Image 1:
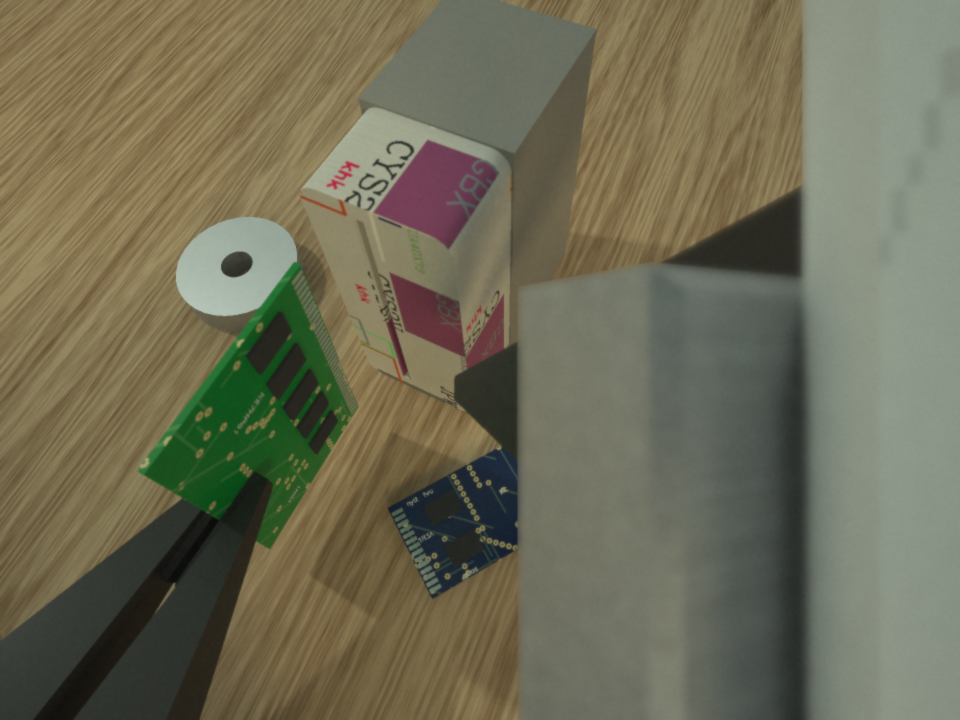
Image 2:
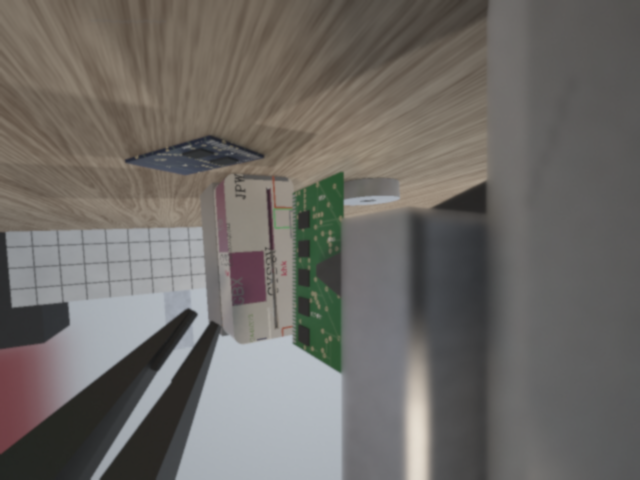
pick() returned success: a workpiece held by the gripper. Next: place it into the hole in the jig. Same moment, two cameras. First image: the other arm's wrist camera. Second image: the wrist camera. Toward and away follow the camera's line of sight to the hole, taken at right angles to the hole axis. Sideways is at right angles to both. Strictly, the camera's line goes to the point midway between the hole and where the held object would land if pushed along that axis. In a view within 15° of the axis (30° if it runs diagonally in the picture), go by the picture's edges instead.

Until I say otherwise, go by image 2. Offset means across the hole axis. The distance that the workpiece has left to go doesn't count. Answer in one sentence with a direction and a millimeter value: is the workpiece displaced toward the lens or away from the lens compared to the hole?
It is displaced 5 mm away from the lens.

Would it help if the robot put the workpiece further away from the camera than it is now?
No

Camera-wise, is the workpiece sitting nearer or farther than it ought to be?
farther

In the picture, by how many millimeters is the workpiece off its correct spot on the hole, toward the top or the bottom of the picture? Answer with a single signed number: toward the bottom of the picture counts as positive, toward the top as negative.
+5 mm

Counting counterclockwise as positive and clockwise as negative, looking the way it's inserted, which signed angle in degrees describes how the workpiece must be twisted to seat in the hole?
3.7°
